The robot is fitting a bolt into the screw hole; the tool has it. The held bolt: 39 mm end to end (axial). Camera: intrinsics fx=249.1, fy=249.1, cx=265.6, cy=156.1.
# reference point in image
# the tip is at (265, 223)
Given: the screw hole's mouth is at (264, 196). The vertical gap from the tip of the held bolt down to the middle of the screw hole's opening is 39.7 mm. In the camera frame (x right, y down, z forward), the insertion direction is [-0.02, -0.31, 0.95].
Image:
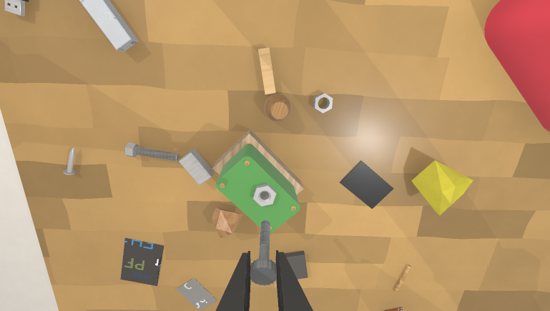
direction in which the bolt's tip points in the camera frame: [0.03, -0.46, 0.89]
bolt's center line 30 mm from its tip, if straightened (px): (266, 254)
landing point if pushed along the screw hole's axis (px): (264, 195)
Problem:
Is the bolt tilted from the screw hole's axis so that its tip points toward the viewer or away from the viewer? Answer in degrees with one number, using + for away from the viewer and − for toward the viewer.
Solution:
-9
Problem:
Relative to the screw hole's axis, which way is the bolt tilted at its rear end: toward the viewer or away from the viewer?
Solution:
away
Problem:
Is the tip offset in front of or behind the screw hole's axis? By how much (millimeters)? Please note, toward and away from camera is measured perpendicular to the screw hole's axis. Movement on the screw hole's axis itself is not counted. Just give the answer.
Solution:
in front, 1 mm
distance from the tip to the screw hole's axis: 1 mm
